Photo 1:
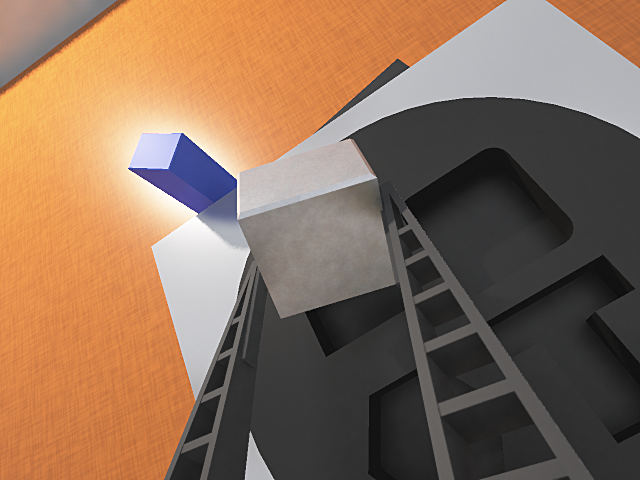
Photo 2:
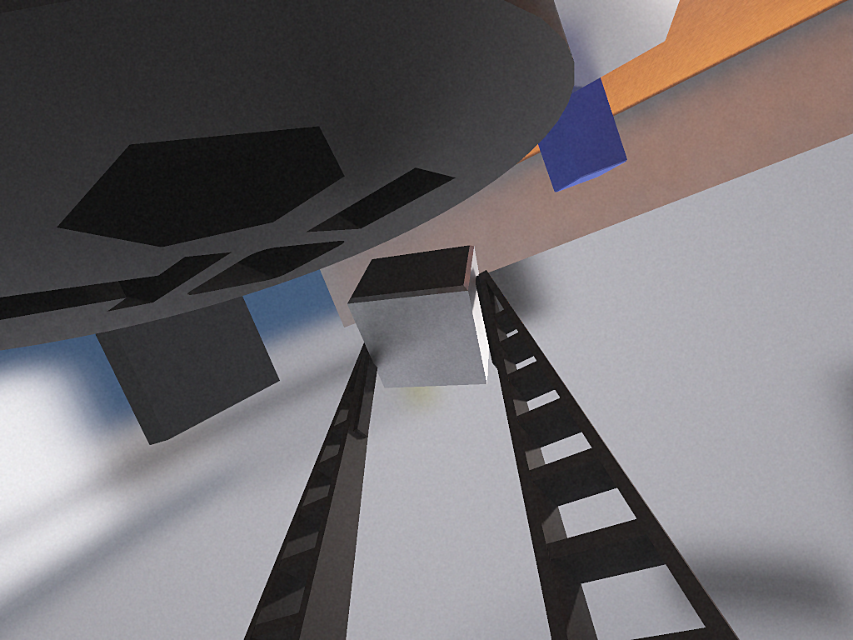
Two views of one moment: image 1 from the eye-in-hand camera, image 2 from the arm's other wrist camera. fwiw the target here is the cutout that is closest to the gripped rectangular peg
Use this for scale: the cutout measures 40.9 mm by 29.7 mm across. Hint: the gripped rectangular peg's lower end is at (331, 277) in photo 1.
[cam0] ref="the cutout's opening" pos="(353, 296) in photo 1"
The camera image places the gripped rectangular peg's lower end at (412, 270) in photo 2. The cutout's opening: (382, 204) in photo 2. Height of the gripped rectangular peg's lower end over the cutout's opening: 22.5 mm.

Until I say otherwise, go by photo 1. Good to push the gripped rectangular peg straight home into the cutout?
No. Swing the gripped rectangular peg's back end 5° to the left and 30° toward the bottom of the picture, pivoting on its leading end. Turn it 7° anticlockwise, as seen from its back end. Move the gripped rectangular peg 2 mm toward the bottom of the picture. Then guide it straight in.
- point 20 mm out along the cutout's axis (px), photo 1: (336, 283)
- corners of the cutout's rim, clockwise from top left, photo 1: (295, 292), (379, 238), (419, 301), (325, 357)
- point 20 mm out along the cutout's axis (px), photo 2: (406, 264)
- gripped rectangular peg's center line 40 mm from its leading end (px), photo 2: (438, 359)
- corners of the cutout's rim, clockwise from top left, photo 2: (305, 232), (415, 167), (456, 177), (360, 228)
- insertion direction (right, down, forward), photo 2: [-0.37, -0.93, -0.09]
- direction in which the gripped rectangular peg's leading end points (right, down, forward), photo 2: [-0.24, -0.78, -0.59]
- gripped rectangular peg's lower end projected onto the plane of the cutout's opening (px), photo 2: (386, 204)
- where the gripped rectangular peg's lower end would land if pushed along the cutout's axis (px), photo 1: (351, 292)

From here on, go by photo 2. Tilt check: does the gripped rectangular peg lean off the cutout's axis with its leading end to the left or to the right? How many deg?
right, 4°

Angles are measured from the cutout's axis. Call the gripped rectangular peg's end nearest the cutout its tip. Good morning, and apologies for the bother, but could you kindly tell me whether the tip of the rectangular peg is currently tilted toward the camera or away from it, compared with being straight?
Toward

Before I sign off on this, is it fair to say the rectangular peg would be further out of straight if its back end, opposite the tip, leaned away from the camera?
Yes
